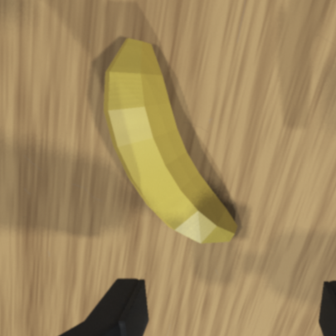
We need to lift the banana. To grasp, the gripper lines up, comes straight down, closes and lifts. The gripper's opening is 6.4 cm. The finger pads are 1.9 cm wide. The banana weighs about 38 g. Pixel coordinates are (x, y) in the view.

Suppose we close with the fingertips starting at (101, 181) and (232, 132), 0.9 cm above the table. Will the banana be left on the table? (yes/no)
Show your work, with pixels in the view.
Way in: clear.
The fingers overlap it by 1.6 cm from their tips.
Width at the pads: 2.9 cm
Once gripped, the pads press on it head-on.
Weight: about 38 g
Center of mass: (164, 161), 0.3 cm horizontally from the middle of where it's gripped
The pads can hold that.
Answer: no
